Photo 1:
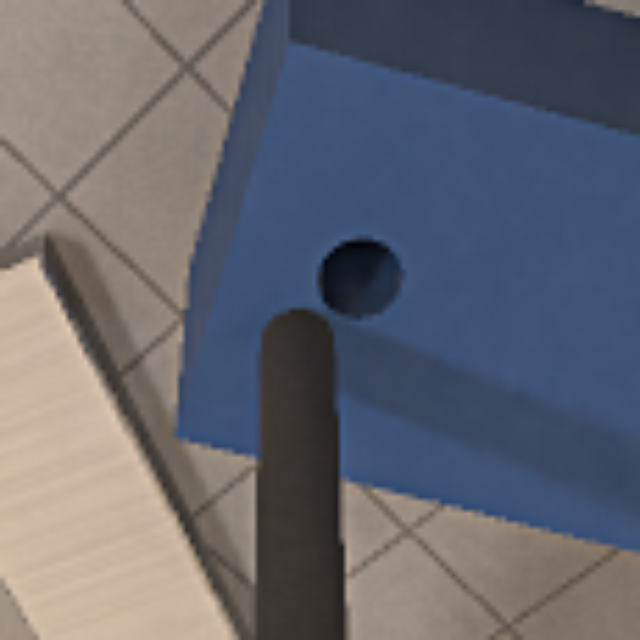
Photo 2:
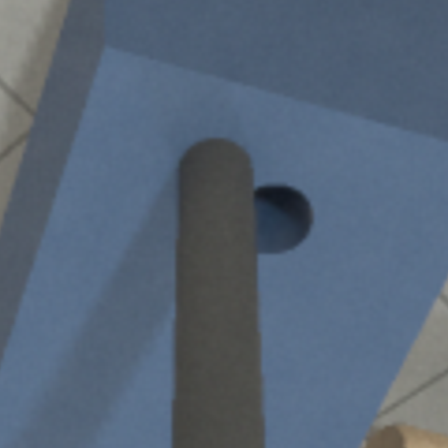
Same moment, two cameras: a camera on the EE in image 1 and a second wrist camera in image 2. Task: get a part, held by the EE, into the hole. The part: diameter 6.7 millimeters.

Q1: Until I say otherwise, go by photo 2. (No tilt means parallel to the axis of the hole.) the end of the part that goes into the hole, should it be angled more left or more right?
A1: left

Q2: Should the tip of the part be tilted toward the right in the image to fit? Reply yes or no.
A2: no

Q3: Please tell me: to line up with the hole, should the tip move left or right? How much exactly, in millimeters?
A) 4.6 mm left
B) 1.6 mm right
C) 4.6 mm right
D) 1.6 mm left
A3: C

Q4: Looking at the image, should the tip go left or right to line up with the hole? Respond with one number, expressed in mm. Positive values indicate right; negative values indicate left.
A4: 4.6

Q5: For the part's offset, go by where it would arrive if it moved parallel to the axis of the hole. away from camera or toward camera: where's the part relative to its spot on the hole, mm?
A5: toward camera, 6.2 mm
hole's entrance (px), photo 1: [359, 279]
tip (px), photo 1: [297, 342]
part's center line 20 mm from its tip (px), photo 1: [298, 464]
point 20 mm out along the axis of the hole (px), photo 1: [370, 388]
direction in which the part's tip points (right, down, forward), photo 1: [0.07, -0.65, 0.76]
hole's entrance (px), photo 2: [272, 219]
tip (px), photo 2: [215, 171]
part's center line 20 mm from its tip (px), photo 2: [216, 294]
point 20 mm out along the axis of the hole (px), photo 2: [289, 346]
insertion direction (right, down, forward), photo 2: [0.03, -0.66, 0.75]
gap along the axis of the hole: 0.8 mm
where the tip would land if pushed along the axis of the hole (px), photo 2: [215, 167]
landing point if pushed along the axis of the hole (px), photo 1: [297, 338]
